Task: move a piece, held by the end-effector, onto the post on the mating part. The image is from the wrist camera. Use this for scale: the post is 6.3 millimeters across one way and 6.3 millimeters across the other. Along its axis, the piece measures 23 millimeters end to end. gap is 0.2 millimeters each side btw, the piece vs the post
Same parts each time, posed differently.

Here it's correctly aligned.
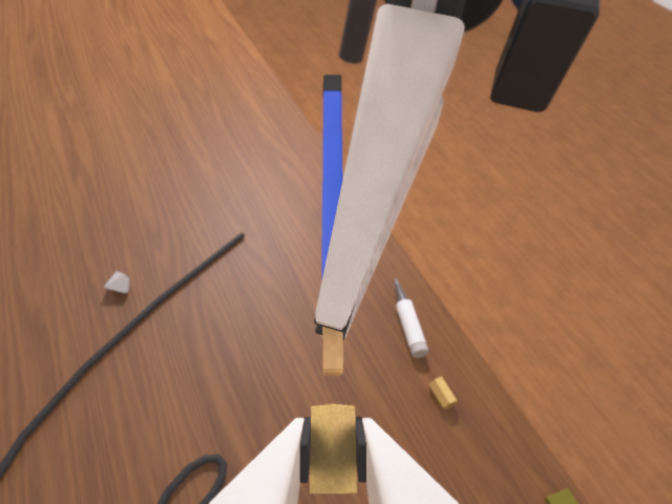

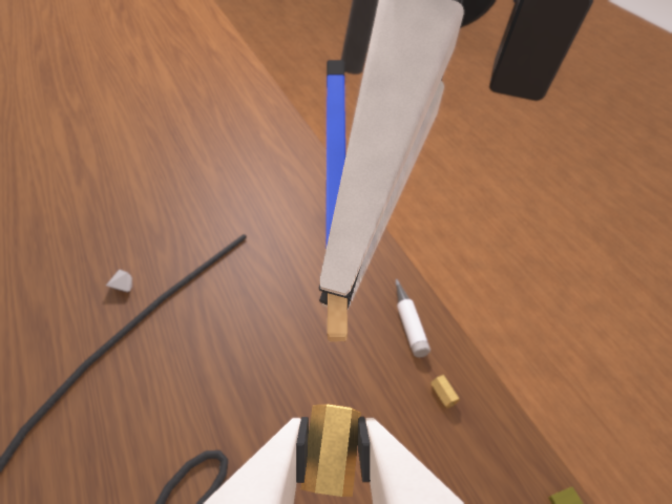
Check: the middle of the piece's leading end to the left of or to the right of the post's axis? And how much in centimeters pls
Left, 0.03 cm
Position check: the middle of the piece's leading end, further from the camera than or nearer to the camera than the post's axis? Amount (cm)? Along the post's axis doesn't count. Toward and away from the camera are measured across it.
Further, 0.38 cm
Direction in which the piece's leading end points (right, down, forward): [0.13, -0.90, 0.41]

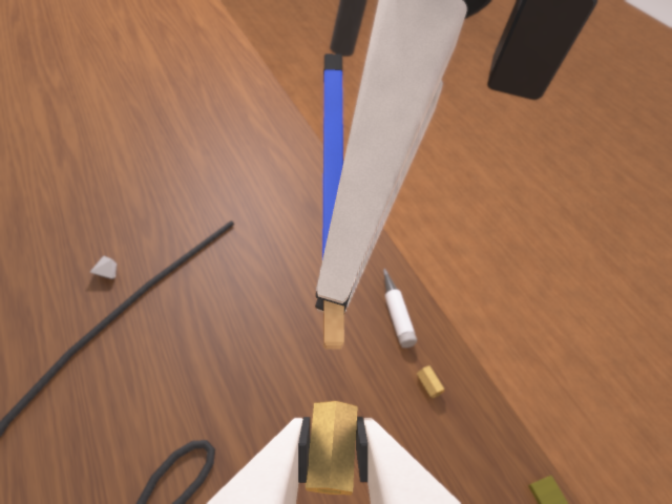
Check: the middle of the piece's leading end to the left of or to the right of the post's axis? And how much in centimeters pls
Right, 0.06 cm
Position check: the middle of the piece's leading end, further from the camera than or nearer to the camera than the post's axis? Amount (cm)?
Further, 0.43 cm
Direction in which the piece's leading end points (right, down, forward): [0.08, -0.83, 0.55]

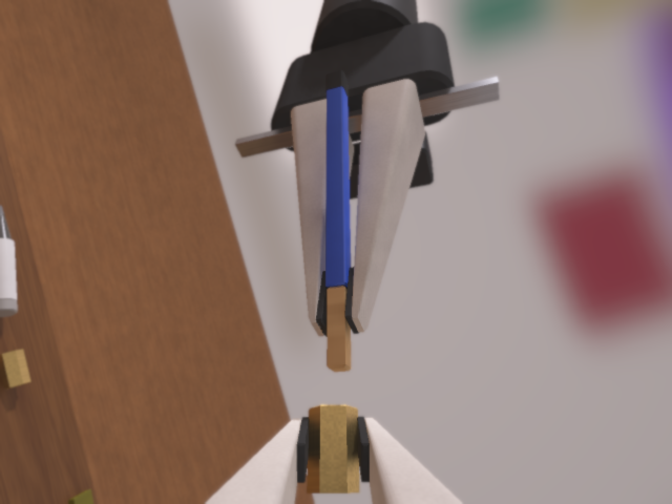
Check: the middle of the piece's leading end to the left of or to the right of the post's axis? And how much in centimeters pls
Left, 0.19 cm
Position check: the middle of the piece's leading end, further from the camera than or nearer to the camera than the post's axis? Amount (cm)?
Further, 0.07 cm
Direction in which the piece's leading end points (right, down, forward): [0.00, -0.89, 0.45]

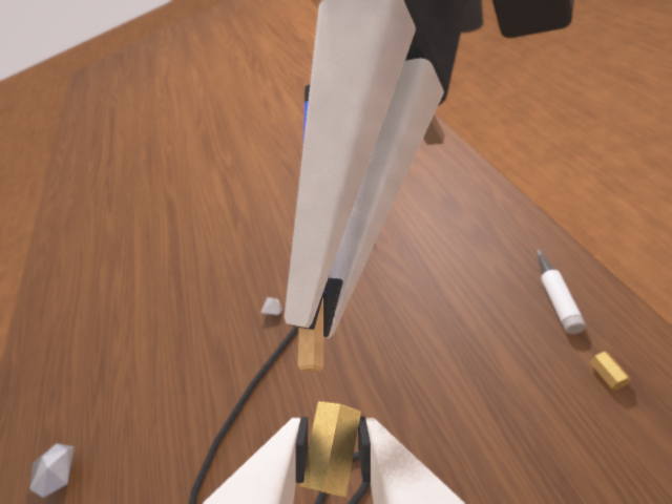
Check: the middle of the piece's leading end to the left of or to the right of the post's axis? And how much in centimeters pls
Right, 0.92 cm
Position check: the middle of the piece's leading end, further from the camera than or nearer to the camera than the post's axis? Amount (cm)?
Nearer, 0.70 cm
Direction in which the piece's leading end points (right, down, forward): [0.21, -0.86, 0.46]

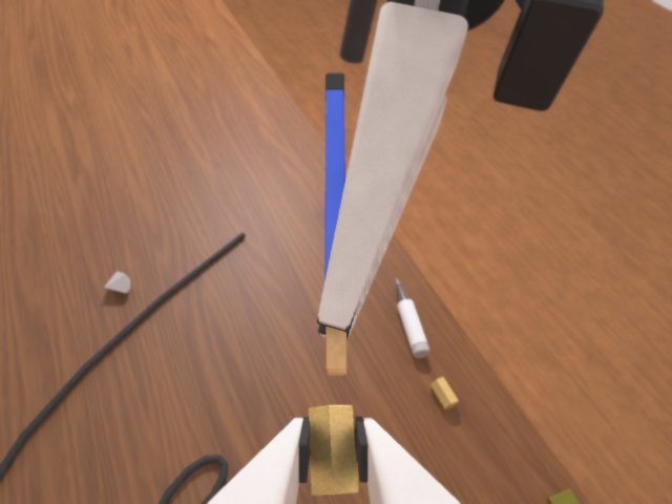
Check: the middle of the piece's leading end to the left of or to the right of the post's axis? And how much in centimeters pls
Left, 0.15 cm
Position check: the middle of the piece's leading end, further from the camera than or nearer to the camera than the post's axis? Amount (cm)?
Further, 0.10 cm
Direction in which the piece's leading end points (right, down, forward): [-0.06, -0.90, 0.43]

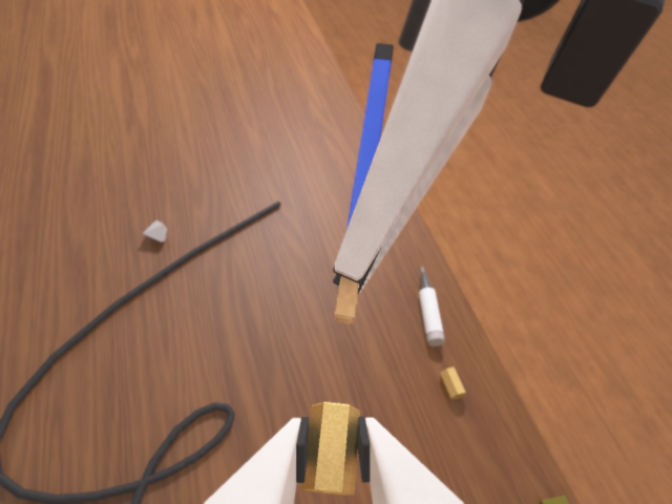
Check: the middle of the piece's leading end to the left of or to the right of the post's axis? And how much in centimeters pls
Right, 0.15 cm
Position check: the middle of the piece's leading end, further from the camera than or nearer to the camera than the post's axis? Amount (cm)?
0.00 cm
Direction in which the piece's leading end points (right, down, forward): [0.10, -0.86, 0.49]

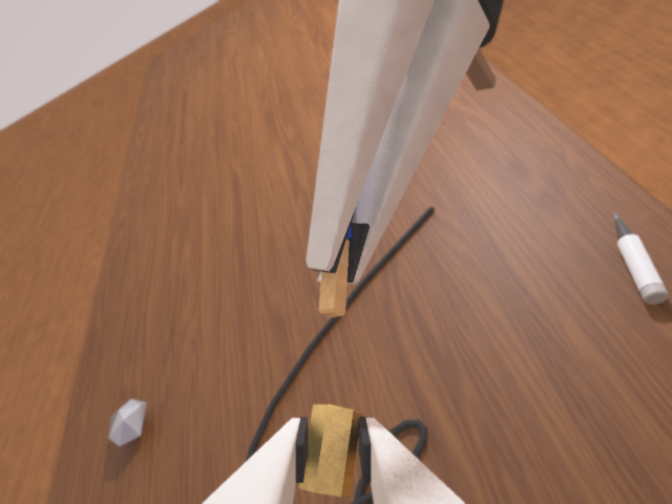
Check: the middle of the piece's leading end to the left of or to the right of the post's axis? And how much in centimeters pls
Right, 0.35 cm
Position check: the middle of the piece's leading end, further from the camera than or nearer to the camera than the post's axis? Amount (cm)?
Further, 0.45 cm
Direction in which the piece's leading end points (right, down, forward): [0.16, -0.90, 0.41]
